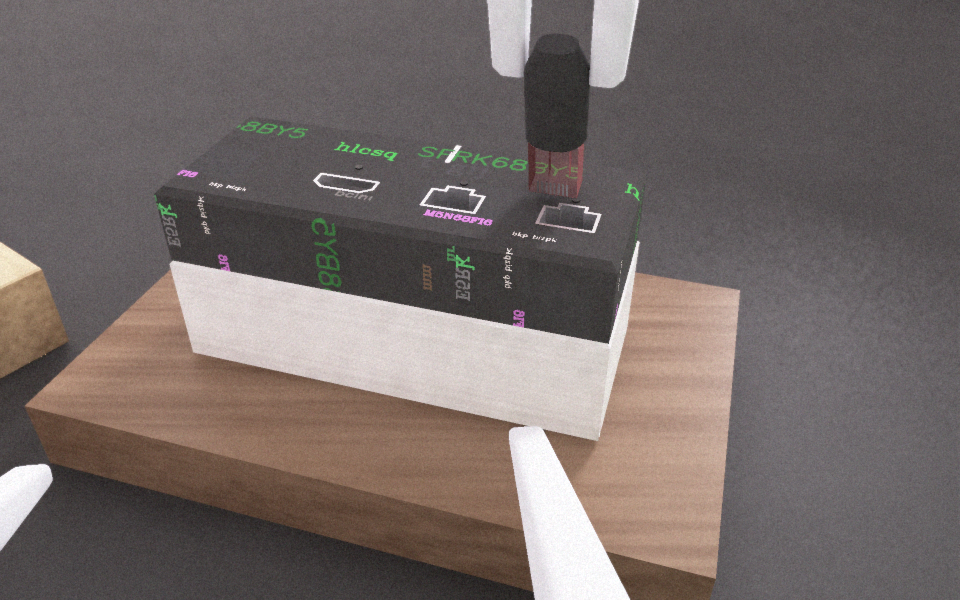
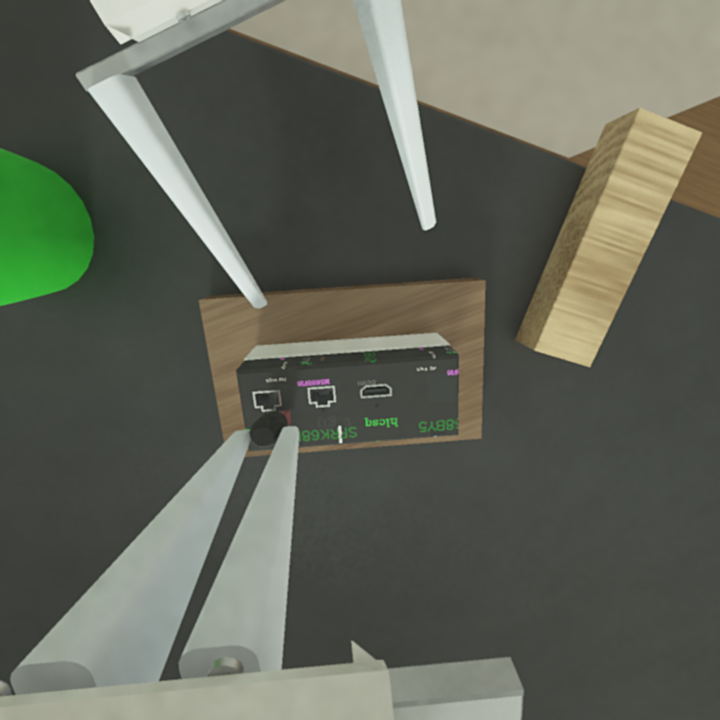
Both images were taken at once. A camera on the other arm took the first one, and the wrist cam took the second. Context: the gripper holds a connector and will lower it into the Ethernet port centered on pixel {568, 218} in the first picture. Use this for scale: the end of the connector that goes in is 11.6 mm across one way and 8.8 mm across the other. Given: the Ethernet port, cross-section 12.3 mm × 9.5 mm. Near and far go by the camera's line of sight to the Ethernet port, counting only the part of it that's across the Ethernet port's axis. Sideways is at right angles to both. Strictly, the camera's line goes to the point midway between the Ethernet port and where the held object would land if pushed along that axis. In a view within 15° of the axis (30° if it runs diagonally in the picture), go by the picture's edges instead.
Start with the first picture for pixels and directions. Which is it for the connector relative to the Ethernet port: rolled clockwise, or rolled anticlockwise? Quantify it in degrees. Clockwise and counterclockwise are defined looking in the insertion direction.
0°
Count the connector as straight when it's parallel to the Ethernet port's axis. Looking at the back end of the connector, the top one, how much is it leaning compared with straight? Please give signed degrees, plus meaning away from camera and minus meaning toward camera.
-12°
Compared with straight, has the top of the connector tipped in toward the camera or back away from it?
It has tipped 12 degrees in toward the camera.
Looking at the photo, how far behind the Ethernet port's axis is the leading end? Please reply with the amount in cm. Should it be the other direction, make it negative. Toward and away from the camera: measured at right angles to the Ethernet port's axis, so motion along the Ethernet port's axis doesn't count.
+1.04
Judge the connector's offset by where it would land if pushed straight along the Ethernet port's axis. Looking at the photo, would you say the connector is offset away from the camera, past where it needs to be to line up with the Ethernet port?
Yes
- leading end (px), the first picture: (555, 186)
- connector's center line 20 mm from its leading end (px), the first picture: (556, 117)
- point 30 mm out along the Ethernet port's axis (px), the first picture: (578, 95)
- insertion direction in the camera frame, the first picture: [0.00, 0.80, 0.60]
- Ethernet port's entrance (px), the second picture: (267, 399)
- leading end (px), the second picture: (279, 417)
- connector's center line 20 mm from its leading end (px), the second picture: (271, 426)
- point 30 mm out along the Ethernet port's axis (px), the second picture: (254, 424)
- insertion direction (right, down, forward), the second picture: [-0.04, -0.27, 0.96]
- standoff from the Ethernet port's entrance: 0.25 cm
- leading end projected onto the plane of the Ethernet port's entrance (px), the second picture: (279, 415)
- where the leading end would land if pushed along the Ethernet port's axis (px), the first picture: (555, 195)
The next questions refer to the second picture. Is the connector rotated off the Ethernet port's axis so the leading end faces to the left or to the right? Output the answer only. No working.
right
